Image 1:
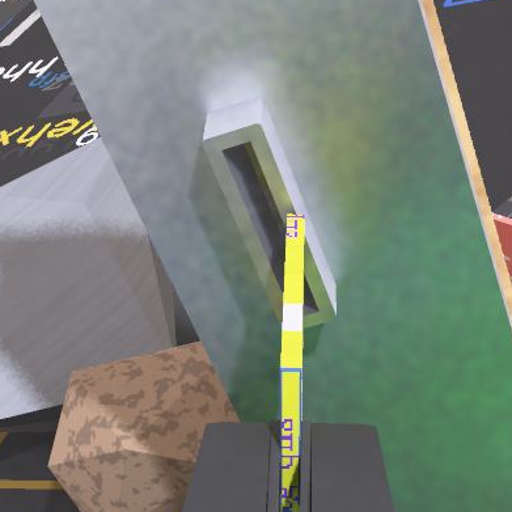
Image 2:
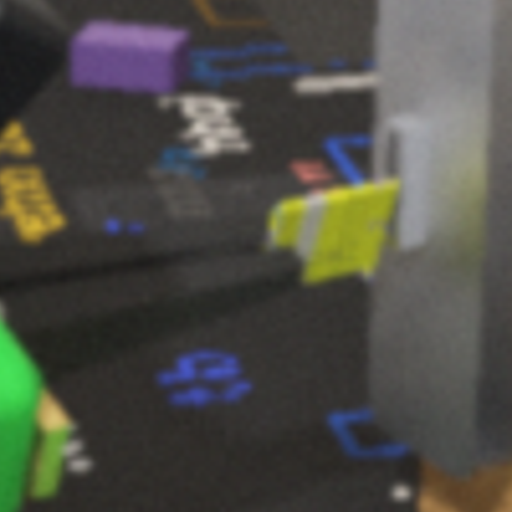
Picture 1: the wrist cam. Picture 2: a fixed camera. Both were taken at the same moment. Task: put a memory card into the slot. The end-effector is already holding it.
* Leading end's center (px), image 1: [295, 296]
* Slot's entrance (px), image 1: [272, 234]
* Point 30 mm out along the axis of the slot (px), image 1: [265, 383]
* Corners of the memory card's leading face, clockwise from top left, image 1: [287, 213], [304, 213], [302, 372], [286, 372]
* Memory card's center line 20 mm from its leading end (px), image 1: [292, 392]
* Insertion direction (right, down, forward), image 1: [-0.01, -0.61, 0.79]
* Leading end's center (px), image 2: [385, 222]
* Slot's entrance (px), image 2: [391, 185]
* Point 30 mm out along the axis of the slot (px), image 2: [280, 212]
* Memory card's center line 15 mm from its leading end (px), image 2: [330, 235]
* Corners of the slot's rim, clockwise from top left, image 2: [388, 129], [397, 134], [394, 240], [385, 235]
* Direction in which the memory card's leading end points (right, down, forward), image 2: [0.87, -0.21, 0.43]
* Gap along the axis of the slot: 1 mm
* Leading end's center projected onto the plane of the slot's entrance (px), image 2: [390, 221]
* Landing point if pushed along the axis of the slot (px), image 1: [295, 291]
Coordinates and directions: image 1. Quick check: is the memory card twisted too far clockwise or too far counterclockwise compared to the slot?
clockwise
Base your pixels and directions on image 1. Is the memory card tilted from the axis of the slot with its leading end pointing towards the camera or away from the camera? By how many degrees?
1 degree away
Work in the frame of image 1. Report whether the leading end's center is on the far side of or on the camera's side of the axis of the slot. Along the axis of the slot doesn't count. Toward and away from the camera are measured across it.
Far side
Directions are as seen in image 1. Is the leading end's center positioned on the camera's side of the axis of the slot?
No
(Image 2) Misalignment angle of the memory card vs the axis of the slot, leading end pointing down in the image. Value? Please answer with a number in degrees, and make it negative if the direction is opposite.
1
